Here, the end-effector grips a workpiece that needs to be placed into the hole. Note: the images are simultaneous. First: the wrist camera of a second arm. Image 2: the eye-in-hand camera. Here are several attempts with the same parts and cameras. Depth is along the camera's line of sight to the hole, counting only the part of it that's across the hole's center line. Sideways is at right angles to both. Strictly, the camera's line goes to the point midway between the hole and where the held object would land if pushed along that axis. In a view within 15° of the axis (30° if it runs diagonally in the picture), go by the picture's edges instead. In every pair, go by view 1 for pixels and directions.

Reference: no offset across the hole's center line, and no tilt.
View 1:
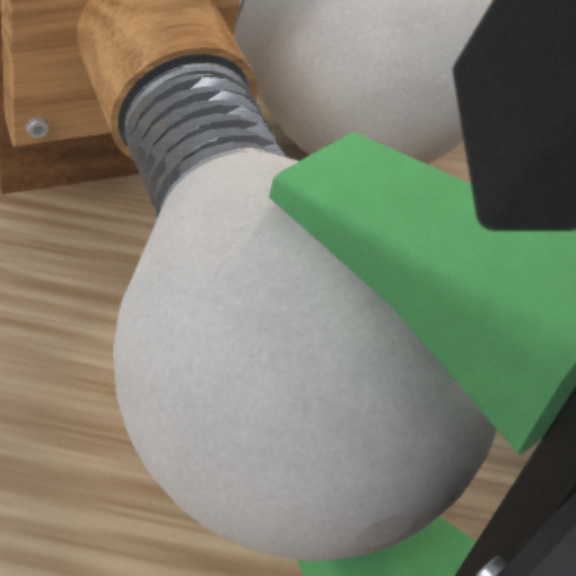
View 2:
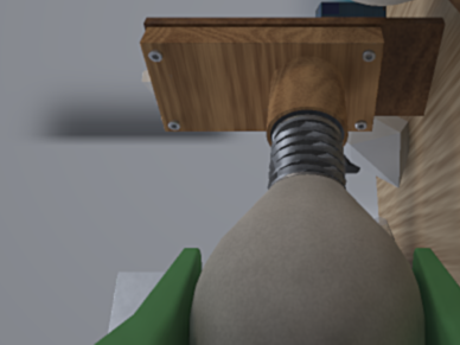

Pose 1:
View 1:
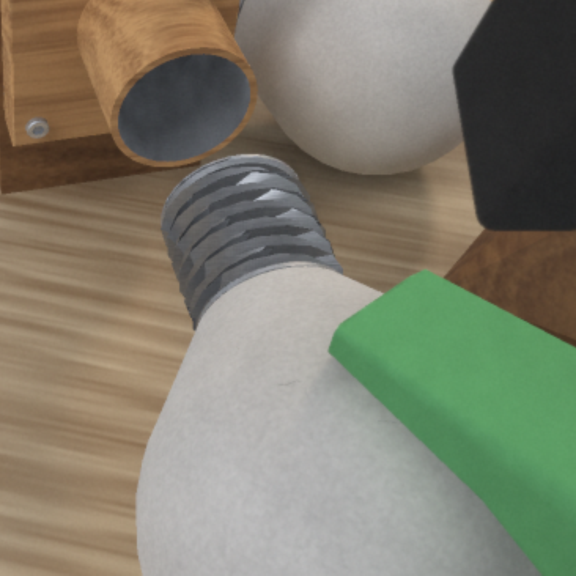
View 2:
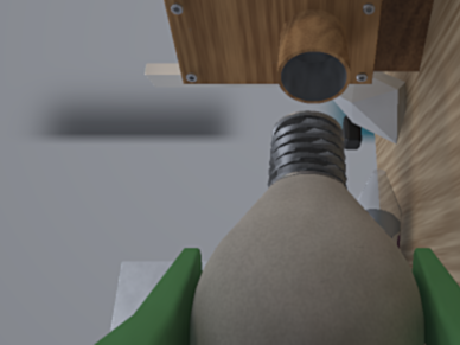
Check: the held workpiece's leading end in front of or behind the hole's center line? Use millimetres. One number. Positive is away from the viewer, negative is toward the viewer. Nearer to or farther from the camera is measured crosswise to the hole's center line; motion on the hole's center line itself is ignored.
-2.7
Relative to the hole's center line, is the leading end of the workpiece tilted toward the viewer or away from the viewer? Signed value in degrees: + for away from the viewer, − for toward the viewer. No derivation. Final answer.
1.5
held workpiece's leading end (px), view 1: [230, 204]
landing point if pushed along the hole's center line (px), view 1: [180, 100]

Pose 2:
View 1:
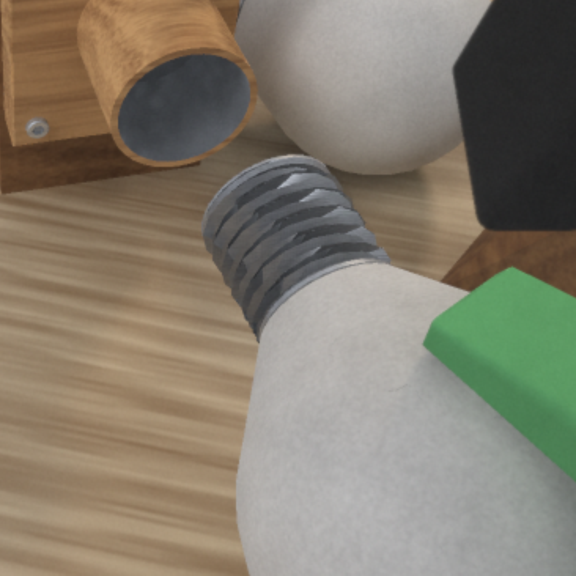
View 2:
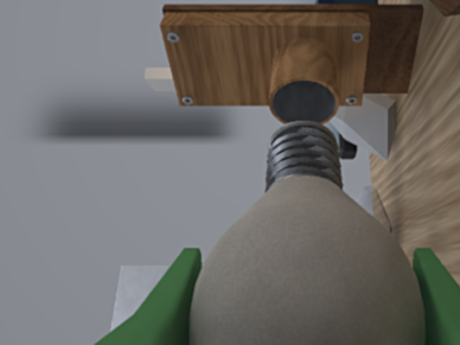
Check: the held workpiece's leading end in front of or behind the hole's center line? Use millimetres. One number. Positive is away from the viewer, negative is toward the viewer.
2.6
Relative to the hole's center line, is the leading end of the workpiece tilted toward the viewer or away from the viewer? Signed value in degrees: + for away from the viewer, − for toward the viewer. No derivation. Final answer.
-3.3
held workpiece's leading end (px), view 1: [265, 204]
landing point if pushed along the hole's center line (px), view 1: [215, 105]

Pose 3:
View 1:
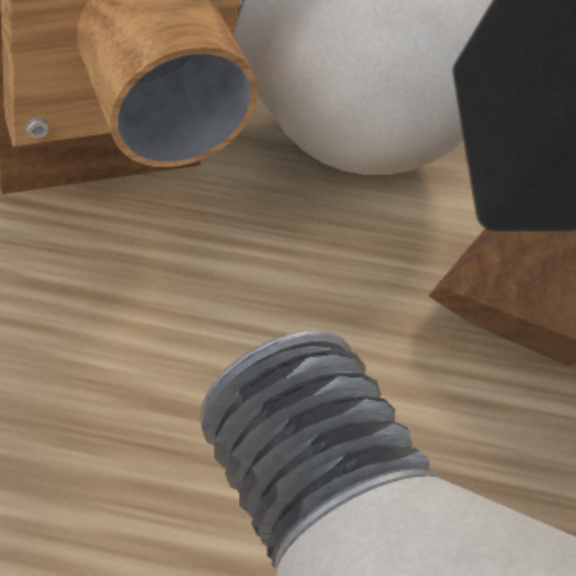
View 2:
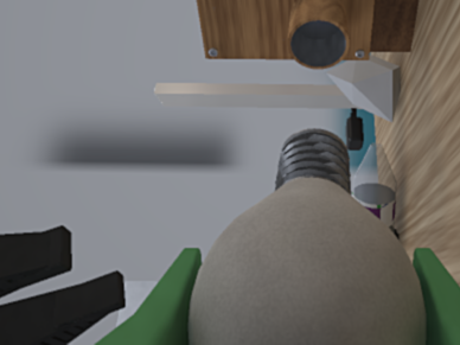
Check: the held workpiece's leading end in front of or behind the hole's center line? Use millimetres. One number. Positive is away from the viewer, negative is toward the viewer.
-4.0
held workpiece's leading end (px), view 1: [273, 384]
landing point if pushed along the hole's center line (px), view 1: [152, 108]

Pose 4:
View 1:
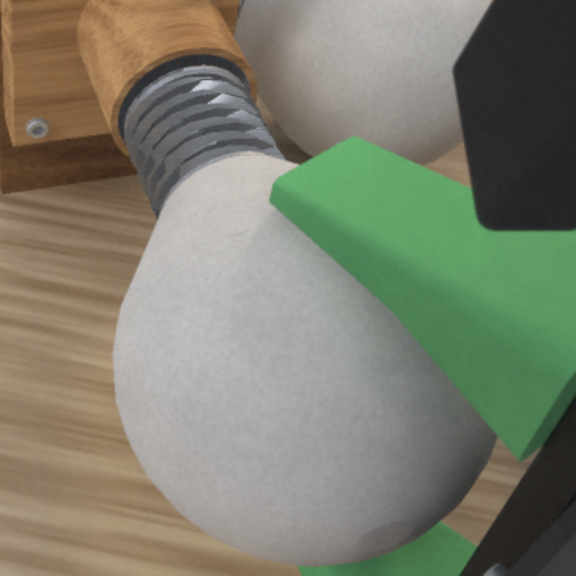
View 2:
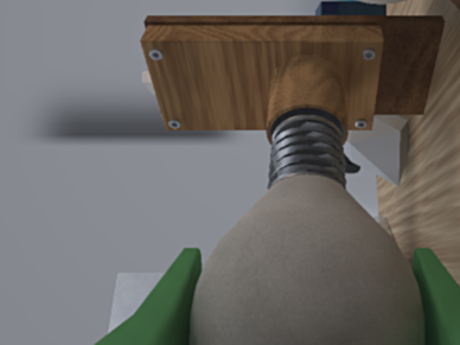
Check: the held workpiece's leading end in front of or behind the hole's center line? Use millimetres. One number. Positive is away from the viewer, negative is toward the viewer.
-0.1
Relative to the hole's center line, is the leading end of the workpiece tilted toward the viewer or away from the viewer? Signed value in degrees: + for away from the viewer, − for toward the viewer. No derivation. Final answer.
0.0
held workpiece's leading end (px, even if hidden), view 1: [185, 115]
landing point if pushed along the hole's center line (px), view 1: [182, 110]
